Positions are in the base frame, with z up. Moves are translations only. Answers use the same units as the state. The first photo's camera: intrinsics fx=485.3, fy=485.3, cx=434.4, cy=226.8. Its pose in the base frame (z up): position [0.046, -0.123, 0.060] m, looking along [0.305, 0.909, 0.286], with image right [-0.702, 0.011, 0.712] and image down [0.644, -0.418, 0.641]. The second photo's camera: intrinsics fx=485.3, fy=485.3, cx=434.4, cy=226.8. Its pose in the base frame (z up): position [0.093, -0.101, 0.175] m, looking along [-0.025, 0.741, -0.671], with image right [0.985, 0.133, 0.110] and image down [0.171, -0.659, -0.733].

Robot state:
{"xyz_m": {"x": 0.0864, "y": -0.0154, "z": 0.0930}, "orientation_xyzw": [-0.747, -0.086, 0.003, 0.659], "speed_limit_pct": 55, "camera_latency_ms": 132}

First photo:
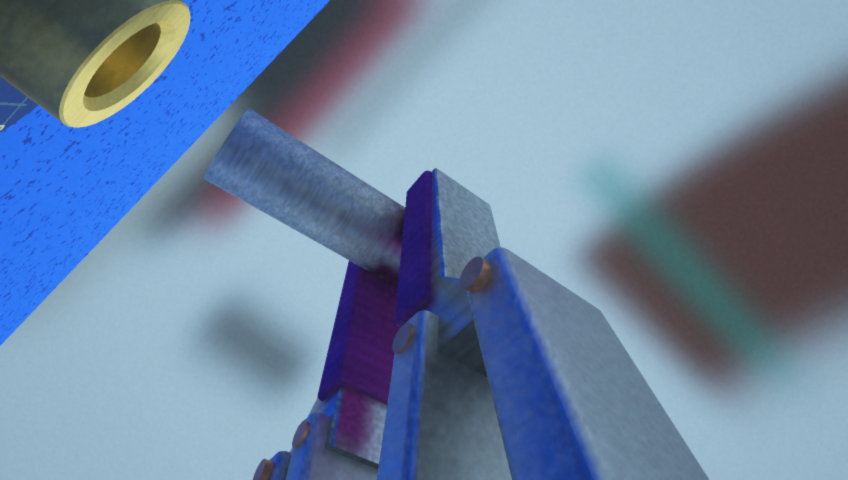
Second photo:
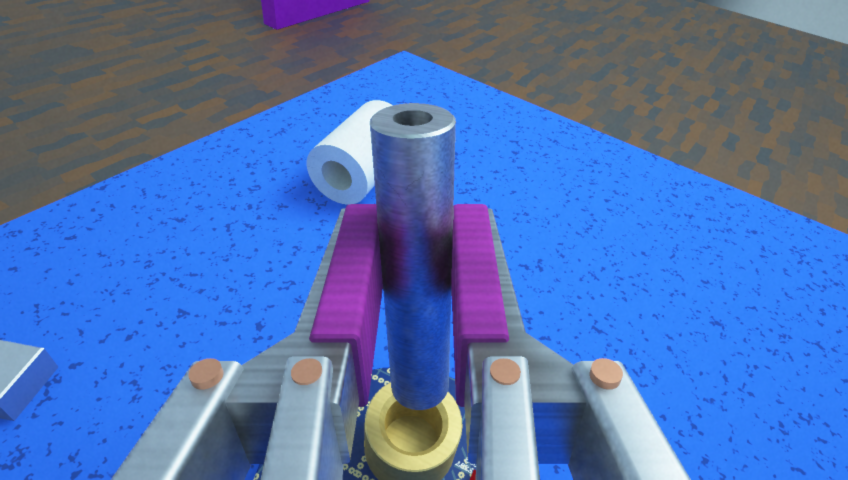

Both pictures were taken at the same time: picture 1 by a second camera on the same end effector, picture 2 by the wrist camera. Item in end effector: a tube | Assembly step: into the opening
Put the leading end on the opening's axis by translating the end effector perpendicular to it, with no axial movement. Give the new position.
{"x": 0.0865, "y": -0.0159, "z": 0.0930}
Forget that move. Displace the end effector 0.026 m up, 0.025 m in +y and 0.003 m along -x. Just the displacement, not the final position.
{"x": -0.0030, "y": 0.0250, "z": 0.0260}
